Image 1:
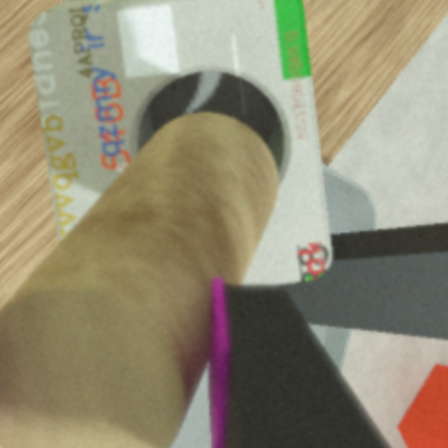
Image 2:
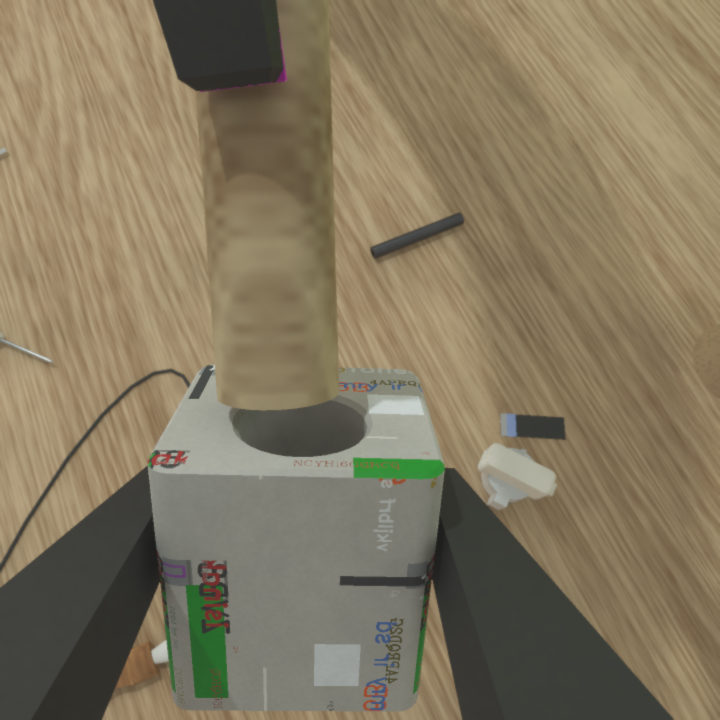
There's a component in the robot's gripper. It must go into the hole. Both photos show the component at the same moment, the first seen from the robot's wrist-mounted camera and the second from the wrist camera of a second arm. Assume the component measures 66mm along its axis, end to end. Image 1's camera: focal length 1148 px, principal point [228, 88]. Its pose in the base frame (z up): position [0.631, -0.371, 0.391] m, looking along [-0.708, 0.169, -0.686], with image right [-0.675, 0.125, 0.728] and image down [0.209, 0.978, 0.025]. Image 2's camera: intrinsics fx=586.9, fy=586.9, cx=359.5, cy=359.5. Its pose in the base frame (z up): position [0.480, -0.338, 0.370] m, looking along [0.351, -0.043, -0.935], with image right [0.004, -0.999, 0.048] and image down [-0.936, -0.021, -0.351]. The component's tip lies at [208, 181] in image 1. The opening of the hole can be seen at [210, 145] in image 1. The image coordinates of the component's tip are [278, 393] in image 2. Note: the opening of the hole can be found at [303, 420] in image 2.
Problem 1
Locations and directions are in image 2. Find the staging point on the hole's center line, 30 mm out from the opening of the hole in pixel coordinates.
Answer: [304, 257]
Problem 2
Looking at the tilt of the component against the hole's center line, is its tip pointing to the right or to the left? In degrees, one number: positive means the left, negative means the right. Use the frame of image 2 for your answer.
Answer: -2
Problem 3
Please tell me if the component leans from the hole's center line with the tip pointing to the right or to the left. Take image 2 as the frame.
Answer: Right
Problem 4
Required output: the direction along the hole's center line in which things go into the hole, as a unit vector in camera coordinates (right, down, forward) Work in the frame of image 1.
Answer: [0.00, -0.16, 0.99]
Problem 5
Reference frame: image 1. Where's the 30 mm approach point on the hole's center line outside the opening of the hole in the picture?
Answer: [206, 193]
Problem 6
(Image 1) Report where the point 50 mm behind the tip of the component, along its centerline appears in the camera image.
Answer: [119, 322]
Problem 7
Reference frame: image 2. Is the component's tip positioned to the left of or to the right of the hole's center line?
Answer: Left
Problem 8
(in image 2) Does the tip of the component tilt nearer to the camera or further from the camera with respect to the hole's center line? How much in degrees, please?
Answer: Nearer, 11°
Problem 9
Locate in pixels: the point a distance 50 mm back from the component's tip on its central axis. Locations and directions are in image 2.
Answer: [264, 97]
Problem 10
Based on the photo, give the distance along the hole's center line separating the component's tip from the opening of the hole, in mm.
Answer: 4.9 mm
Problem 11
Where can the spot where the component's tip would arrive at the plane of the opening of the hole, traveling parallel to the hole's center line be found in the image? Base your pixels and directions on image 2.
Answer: [279, 417]
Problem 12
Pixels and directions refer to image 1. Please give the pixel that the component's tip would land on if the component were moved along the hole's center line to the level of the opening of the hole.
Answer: [209, 173]
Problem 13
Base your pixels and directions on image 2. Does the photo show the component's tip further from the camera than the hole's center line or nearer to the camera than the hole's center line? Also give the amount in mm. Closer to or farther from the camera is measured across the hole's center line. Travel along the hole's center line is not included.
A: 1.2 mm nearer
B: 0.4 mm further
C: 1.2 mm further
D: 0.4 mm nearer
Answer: C
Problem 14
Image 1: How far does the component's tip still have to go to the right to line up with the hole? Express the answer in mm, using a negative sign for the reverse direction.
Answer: 0.3
